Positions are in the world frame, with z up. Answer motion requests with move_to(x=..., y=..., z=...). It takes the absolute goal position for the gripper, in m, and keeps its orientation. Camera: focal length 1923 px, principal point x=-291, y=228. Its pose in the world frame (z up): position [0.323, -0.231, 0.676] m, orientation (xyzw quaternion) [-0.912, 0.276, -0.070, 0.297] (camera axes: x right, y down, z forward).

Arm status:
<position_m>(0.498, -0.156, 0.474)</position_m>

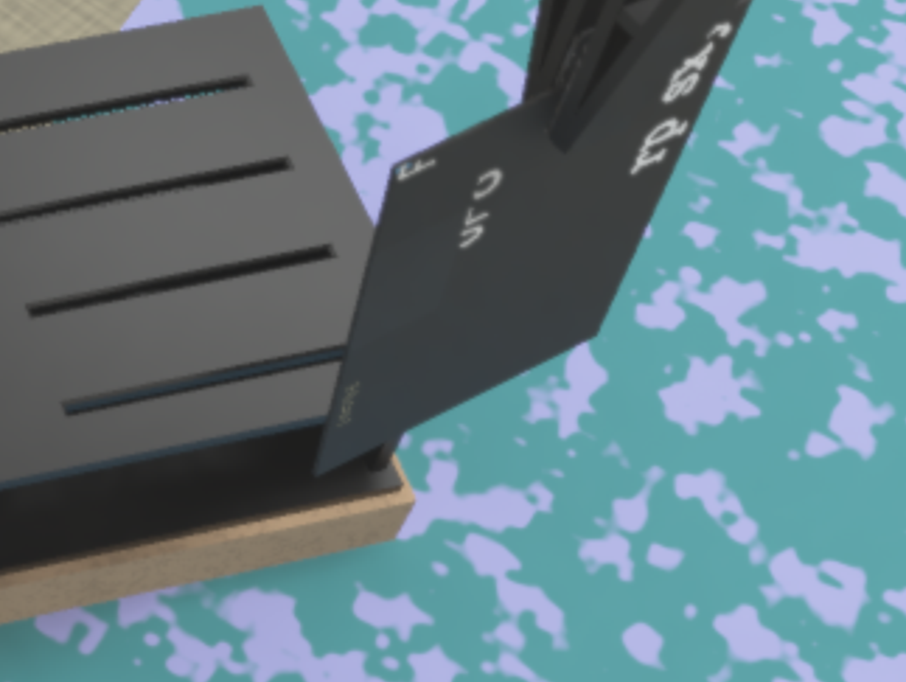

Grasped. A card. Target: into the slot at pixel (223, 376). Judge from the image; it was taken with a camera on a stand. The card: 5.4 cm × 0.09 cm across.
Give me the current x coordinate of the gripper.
0.498 m
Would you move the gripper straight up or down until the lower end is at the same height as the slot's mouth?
move_to(x=0.498, y=-0.156, z=0.470)
